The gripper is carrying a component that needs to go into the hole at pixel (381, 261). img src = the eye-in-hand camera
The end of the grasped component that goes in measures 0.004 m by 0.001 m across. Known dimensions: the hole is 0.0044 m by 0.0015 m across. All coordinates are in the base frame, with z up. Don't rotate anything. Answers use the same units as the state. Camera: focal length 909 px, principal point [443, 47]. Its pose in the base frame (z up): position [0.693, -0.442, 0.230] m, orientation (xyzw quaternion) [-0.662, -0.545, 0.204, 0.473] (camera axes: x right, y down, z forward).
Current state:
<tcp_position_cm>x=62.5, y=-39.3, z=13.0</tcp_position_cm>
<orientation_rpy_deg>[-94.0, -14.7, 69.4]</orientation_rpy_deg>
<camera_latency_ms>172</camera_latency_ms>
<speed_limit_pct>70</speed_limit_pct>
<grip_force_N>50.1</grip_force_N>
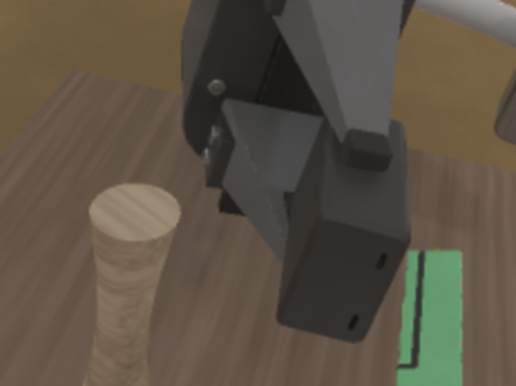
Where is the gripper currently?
x=62.5, y=-39.3, z=13.0
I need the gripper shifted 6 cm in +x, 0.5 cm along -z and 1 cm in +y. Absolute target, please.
x=68.5, y=-38.3, z=12.5
